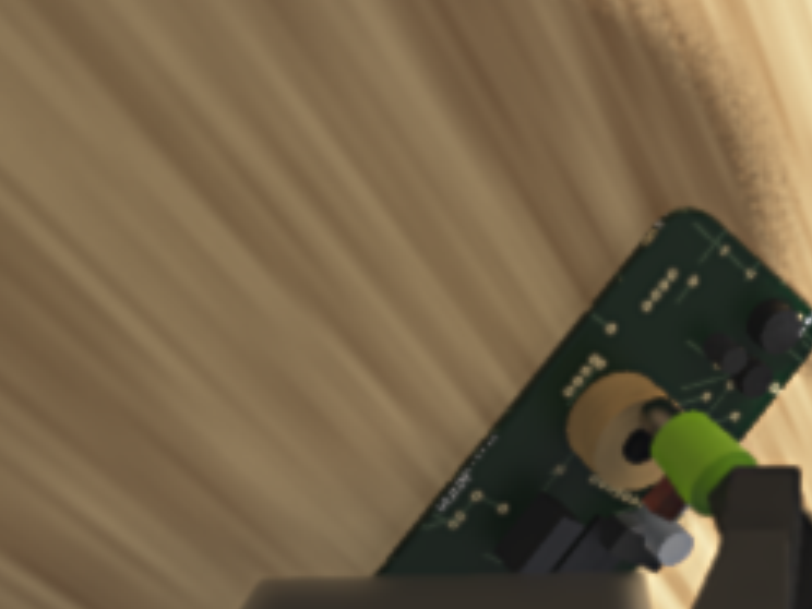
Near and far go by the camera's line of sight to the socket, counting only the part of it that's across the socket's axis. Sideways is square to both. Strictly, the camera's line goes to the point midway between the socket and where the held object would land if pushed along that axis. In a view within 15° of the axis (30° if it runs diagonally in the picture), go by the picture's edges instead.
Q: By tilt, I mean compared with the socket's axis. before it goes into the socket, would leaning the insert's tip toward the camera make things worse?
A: yes
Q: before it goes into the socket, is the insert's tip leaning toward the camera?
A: yes
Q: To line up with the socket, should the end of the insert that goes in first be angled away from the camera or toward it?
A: away
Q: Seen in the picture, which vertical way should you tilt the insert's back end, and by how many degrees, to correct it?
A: Up, 3°
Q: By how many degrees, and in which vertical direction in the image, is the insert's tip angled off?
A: 3° up
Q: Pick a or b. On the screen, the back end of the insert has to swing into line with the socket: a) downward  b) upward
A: b
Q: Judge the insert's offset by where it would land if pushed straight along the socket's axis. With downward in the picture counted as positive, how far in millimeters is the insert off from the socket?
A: -4.2 mm
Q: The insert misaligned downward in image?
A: No
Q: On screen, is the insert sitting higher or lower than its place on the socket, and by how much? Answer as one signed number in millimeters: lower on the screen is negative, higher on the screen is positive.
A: +4.2 mm
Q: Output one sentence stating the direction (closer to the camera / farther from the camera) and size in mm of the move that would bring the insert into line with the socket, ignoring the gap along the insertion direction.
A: Move it 4.3 mm farther from the camera.
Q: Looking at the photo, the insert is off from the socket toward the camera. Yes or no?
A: Yes
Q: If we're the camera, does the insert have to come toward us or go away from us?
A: away from us
